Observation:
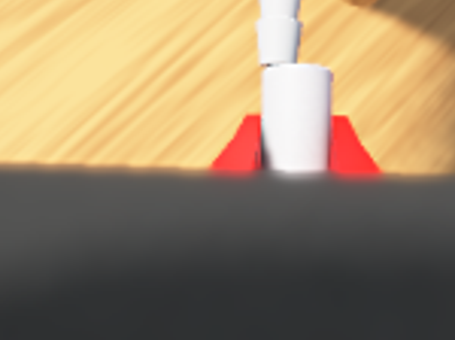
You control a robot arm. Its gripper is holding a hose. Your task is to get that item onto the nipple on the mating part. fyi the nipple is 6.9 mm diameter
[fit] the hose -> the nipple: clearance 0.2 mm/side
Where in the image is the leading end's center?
[298, 70]
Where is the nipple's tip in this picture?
[278, 65]
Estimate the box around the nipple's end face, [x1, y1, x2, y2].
[260, 62, 296, 69]
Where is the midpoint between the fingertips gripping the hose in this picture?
[296, 142]
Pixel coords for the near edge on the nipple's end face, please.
[278, 62]
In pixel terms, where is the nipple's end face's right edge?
[296, 66]
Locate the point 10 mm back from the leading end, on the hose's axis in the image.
[296, 140]
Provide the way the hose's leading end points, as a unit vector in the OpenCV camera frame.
[0.03, -1.00, 0.09]
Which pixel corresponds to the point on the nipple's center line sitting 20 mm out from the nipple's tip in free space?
[274, 202]
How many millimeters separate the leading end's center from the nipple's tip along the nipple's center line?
1.3 mm
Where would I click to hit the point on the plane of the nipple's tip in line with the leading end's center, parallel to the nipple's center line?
[298, 61]
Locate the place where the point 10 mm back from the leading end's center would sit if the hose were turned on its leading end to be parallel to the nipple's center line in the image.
[296, 140]
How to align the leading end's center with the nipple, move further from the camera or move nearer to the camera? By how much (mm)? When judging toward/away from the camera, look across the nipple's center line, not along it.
Hard to tell from this view: probably between 1.0 mm further and 12.0 mm further. A closer look or another angle would help.
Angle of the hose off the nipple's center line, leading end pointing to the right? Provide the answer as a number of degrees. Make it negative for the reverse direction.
0
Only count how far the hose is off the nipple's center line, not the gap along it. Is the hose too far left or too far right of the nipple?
right
